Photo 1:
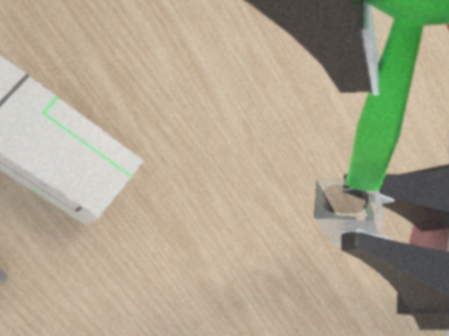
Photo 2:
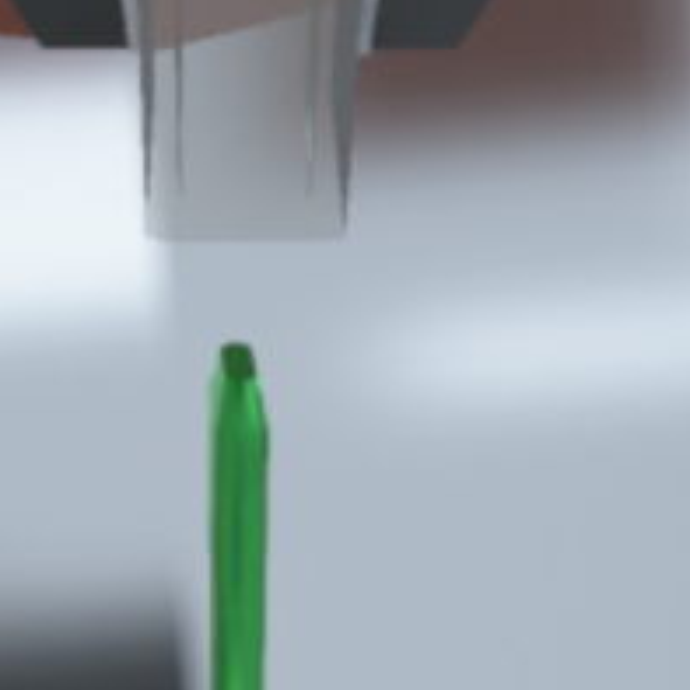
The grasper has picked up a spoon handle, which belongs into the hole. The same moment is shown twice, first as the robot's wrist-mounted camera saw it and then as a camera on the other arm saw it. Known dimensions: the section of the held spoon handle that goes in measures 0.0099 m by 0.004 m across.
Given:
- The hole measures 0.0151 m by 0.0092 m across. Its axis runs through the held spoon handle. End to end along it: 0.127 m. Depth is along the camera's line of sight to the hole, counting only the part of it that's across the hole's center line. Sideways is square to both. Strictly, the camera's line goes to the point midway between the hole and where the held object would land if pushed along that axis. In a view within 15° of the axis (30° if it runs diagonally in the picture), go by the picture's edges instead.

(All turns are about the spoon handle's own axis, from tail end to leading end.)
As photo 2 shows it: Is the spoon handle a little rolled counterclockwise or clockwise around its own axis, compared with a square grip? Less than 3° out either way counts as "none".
counterclockwise
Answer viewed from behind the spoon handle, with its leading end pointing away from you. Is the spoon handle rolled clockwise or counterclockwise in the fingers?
clockwise
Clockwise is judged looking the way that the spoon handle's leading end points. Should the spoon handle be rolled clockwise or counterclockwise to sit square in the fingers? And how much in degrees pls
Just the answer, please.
counterclockwise, 8°
